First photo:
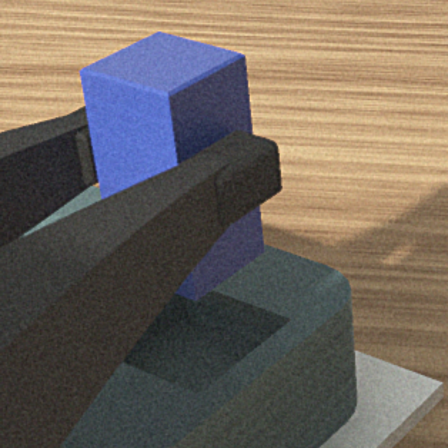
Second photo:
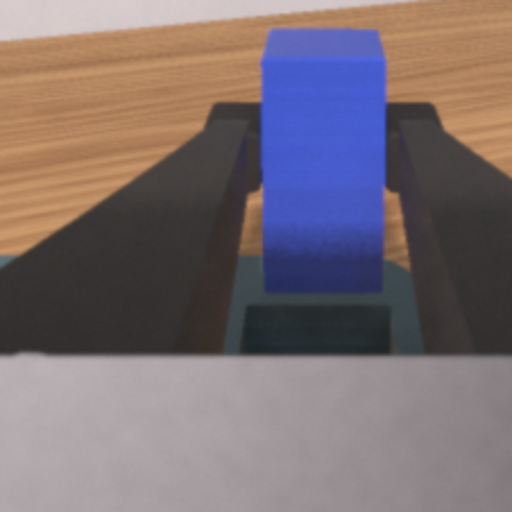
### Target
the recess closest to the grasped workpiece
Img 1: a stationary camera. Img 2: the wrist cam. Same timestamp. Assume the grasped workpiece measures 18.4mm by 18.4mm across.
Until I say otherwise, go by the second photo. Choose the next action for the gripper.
It's lined up and straight, so slide it straight in.

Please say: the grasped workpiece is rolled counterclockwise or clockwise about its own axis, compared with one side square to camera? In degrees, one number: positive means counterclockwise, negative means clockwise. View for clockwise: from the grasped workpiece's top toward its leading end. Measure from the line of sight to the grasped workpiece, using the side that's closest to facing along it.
0

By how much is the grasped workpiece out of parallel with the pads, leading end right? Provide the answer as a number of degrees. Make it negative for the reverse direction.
0

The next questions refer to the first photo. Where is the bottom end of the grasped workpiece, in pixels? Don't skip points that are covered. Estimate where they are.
x=190, y=263

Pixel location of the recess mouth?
x=190, y=333

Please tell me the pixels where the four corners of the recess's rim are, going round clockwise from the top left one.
x=85, y=347, x=183, y=279, x=292, y=319, x=198, y=393

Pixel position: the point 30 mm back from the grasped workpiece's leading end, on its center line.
x=169, y=105

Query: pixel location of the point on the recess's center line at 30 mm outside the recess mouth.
x=169, y=185

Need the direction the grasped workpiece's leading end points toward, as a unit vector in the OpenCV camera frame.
[0.00, 0.82, 0.57]

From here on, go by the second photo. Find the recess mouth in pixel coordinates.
x=318, y=348

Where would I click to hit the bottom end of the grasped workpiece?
x=323, y=264

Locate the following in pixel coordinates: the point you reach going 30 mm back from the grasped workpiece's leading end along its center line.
x=323, y=89

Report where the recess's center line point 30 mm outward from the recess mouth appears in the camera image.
x=318, y=177

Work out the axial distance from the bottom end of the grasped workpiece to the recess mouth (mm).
14.2 mm

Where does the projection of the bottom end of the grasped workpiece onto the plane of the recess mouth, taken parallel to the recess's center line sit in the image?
x=323, y=343

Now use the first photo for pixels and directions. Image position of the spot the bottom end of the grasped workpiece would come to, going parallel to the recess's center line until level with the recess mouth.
x=199, y=330
